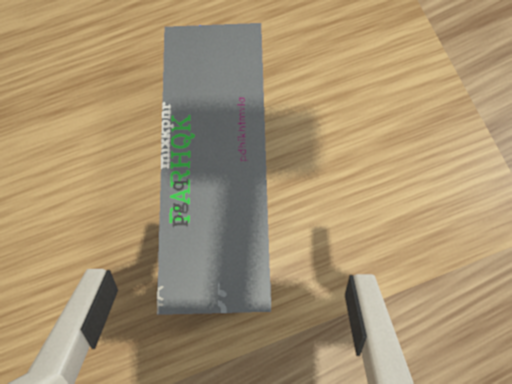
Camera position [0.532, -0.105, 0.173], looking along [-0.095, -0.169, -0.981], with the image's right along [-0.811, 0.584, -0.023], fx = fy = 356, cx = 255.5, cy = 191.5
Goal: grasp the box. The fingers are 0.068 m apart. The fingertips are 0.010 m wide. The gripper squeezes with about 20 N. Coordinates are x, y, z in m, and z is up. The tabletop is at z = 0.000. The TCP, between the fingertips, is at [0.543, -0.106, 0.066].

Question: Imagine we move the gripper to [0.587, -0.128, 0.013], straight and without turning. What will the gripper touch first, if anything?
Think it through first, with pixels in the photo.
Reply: Path of the gripper's tip: [229, 282] to [130, 293]
Height above the table: 0.066 m to 0.013 m
After 0.047 m, a finger hits the box at [259, 300].
Answer: The box

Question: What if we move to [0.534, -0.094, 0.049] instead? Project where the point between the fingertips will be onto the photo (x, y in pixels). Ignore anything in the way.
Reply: [276, 291]

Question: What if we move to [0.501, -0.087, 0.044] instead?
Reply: [364, 251]

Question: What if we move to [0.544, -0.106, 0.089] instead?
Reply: [218, 289]

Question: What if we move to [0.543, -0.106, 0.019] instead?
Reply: [240, 276]
